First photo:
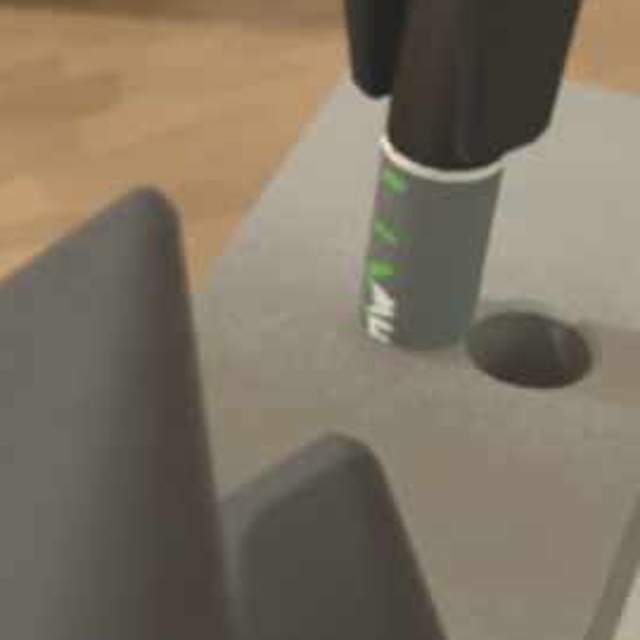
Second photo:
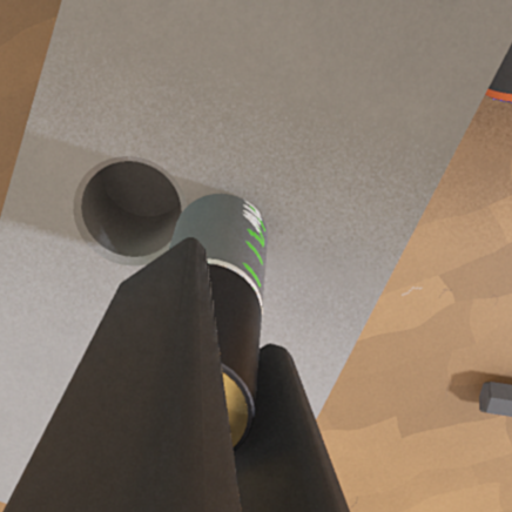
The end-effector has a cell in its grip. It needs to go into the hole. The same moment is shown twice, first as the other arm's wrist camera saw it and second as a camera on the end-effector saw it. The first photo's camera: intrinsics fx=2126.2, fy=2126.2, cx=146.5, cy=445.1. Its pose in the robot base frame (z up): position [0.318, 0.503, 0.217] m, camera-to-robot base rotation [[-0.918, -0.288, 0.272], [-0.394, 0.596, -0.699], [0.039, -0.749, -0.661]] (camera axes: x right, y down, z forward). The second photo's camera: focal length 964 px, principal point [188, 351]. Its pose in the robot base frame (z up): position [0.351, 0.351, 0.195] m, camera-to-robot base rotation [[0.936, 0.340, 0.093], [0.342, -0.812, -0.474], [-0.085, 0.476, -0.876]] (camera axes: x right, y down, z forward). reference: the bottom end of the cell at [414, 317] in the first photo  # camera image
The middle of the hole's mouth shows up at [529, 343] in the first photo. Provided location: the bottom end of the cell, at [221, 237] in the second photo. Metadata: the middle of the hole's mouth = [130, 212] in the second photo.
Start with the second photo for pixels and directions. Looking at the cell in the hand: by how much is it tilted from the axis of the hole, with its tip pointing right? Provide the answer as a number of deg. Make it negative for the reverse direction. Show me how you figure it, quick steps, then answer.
Tip at [221, 237]
10 mm back along its center line: [216, 263]
If it were straight, that would be at [217, 262]
The difference has a component of 0.9 px left
At about 6.93 px/mm, that's 0.9 / 6.93 = 0.1 mm
Its rear end leans asin(0.1 / 10) = 1° that way, so its tip points right
Answer: 1
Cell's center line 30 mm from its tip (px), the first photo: [451, 108]
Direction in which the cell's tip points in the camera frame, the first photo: [-0.06, 0.76, 0.65]
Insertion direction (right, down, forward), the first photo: [-0.04, 0.75, 0.66]
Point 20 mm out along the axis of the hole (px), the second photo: [109, 264]
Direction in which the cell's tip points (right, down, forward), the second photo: [0.10, -0.48, 0.87]
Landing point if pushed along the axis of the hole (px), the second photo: [221, 236]
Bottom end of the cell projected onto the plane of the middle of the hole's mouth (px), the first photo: [414, 318]

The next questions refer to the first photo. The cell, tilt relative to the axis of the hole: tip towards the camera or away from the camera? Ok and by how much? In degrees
Towards, 1°
